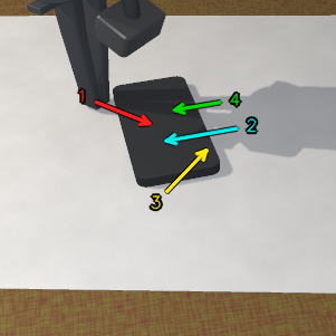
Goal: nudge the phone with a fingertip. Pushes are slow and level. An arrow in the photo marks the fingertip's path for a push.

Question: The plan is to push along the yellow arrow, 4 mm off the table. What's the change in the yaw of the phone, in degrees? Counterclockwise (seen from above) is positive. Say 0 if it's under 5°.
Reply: 24
